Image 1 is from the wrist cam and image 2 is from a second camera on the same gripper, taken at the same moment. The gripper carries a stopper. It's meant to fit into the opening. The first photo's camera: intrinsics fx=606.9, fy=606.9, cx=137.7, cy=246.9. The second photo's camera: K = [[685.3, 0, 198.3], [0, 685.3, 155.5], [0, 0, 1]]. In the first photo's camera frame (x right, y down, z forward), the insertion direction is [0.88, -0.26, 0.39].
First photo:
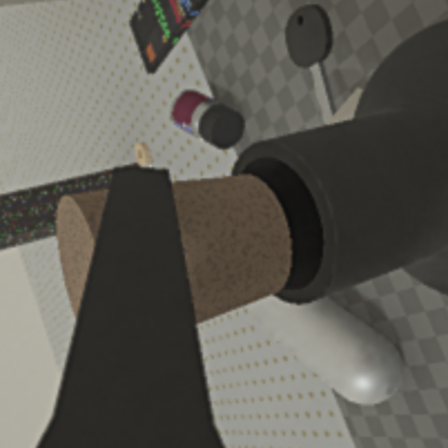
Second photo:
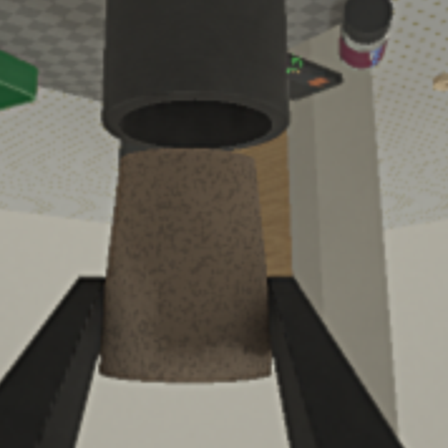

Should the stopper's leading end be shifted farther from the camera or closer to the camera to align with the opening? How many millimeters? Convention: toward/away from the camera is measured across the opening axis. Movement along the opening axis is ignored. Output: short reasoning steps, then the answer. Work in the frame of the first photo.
The first photo: leading end at (254, 235), opening at (275, 224)
The second photo: leading end at (187, 162), opening at (195, 127)
Let g be the gap along the axis, d the offset away from the first photo's camera, and s the offset downward in the first photo
s ≈ 0.9 mm
In the first photo it looks 4.3 mm out along the axis: 0.81 g + 0.58 d = 4.3
In the second photo it looks -1.4 mm across the axis (right is positive): 0.71 d + 0.7 s = -1.4
Solving: g = 7.4 mm, d = -2.9 mm
=> farther, 2.9 mm

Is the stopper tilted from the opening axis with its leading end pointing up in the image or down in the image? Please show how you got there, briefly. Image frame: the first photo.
Leading end at (254, 235)
30 mm back along its center line: (109, 269)
If it were straight, that would be at (115, 279)
The difference has a component of 10.7 px up in the image
At about 5.69 px/mm, that's 10.7 / 5.69 = 1.9 mm
Its tail end leans asin(1.9 / 30) = 4° that way, so its leading end points down in the image
=> down
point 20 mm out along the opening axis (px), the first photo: (191, 250)
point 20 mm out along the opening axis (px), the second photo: (195, 236)
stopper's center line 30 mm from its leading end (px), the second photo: (185, 339)
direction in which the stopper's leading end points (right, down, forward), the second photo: [0.01, -0.98, 0.20]
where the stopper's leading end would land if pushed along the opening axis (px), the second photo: (187, 122)
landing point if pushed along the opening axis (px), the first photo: (284, 226)

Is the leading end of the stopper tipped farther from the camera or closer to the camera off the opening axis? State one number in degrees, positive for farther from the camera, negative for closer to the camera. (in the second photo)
-5

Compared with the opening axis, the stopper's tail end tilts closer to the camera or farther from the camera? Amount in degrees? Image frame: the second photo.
farther, 5°
